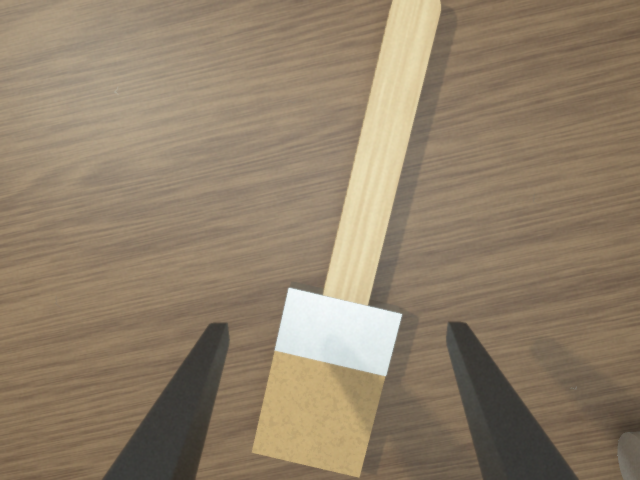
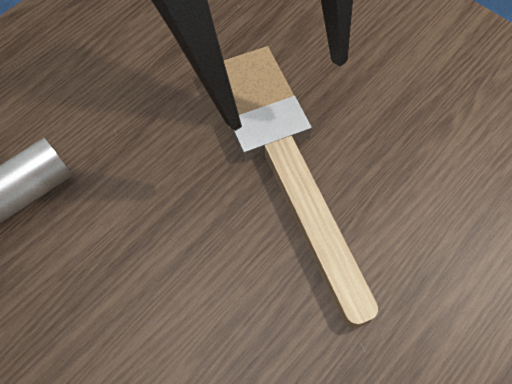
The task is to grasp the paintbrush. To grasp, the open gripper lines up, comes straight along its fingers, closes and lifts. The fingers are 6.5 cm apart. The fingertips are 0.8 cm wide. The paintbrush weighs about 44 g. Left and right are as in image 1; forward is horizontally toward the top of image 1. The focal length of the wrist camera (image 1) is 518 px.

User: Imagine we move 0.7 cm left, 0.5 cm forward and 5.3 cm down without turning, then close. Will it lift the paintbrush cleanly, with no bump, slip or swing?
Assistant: Yes

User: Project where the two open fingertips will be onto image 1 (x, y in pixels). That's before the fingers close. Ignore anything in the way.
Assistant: (238, 278) and (400, 277)

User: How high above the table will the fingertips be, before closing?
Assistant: 0.8 cm
